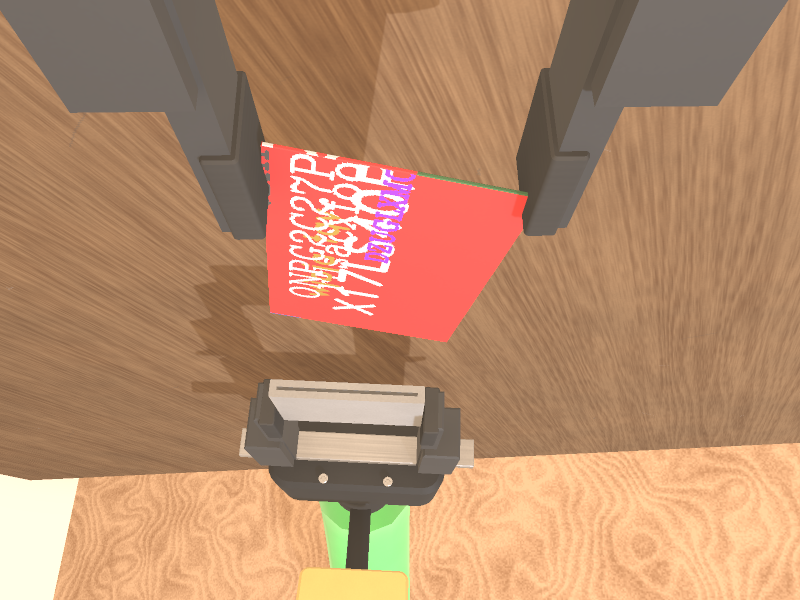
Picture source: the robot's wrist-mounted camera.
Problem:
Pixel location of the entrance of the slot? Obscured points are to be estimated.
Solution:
x=347, y=391
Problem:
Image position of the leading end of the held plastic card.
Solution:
x=359, y=326
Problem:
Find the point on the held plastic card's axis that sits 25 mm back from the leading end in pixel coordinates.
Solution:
x=368, y=295
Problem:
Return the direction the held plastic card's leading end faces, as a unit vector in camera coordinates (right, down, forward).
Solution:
[-0.15, 0.38, 0.91]
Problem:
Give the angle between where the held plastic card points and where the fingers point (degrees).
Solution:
8.4
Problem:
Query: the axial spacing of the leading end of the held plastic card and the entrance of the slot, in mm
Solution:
62
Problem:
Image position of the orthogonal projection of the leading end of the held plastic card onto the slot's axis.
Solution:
x=333, y=336
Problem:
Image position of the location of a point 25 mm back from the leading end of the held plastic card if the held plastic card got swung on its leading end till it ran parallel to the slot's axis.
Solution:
x=355, y=293
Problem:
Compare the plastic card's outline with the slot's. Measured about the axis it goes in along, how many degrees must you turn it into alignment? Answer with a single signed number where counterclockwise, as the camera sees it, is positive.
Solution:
+4.3 degrees
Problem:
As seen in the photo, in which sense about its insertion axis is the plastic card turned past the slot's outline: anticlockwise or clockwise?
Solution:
clockwise
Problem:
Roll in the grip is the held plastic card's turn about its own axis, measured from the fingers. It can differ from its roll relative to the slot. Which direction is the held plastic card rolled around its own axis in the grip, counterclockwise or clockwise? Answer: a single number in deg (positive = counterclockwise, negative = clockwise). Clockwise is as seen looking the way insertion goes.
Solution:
-8.0
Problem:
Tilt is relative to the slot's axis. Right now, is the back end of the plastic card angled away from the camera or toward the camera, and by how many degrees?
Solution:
Toward the camera, 2.2 degrees
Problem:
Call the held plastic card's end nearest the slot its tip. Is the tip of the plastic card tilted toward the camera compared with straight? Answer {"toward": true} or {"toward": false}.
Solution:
{"toward": false}
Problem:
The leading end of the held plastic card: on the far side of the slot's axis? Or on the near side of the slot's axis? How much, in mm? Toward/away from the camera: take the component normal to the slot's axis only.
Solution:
2 mm to the far side
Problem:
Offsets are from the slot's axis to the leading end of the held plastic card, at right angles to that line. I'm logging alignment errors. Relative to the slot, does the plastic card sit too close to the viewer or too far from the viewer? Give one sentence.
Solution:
It sits too far from the viewer.
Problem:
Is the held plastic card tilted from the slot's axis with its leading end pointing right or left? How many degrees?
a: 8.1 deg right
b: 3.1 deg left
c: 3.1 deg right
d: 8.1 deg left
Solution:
d
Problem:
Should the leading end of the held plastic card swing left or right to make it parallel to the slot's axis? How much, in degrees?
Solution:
8.1 deg right
